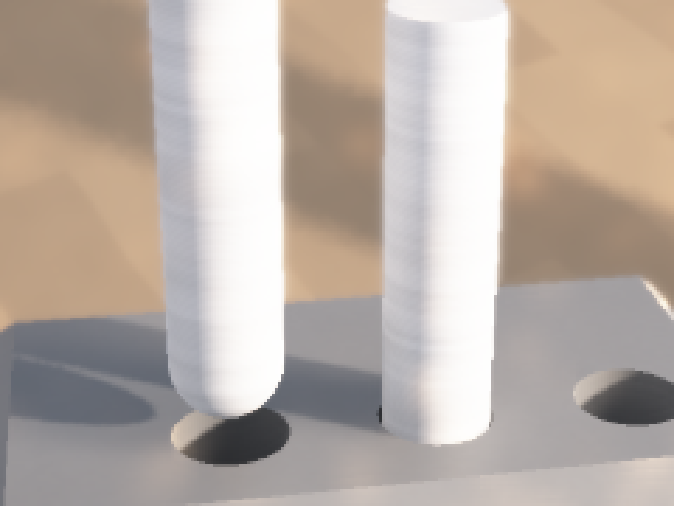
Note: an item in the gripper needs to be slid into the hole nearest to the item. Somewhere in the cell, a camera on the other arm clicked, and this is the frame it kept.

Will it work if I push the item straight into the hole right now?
Yes. It's lined up and straight, so guide it straight in.
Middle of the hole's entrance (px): (231, 433)
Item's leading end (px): (228, 409)
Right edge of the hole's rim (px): (290, 430)
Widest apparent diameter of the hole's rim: 119 px
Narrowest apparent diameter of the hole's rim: 61 px
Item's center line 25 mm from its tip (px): (213, 31)
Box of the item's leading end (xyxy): [202, 396, 253, 422]
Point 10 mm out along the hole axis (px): (226, 294)
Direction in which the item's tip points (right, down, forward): [-0.03, 0.91, 0.42]
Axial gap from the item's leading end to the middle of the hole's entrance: 2 mm
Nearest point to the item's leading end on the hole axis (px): (230, 408)
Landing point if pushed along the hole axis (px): (228, 433)
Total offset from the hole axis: 0 mm
